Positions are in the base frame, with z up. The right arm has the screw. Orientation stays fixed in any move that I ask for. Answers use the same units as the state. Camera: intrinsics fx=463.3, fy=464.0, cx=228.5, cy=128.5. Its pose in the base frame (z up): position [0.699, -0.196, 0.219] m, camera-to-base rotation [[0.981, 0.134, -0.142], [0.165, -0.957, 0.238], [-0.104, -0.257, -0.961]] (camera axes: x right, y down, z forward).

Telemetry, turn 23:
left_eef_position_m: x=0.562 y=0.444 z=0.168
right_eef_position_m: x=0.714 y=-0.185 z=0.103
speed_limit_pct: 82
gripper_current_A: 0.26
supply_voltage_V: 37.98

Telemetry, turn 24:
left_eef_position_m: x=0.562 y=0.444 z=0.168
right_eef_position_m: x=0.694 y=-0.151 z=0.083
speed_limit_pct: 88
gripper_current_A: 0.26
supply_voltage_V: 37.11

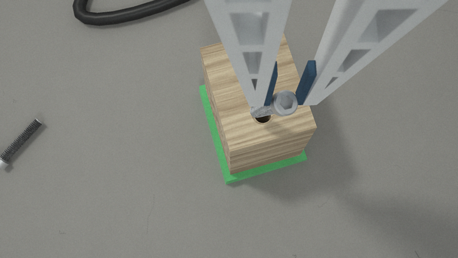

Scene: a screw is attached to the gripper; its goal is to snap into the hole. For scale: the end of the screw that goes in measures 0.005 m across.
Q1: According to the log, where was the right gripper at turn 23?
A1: x=0.714 y=-0.185 z=0.103

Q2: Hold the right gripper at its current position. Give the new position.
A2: x=0.694 y=-0.151 z=0.083

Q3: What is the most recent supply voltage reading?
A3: 37.11 V

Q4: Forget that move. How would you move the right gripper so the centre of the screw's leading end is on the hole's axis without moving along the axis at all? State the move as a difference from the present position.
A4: x=0.003 y=0.003 z=0.000
